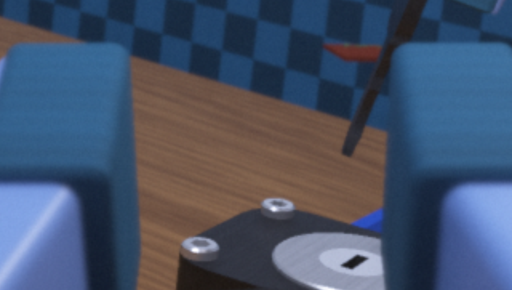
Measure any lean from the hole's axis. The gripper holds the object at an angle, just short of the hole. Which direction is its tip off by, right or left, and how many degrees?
Left, 14 degrees
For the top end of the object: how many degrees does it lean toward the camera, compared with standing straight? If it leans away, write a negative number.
+8°
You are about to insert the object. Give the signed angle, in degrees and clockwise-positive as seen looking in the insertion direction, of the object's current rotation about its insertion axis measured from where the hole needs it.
-25°
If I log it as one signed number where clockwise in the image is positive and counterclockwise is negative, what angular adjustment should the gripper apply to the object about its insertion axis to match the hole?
25°
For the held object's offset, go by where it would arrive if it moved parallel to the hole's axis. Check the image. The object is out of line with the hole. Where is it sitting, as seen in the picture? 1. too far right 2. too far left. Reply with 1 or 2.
2
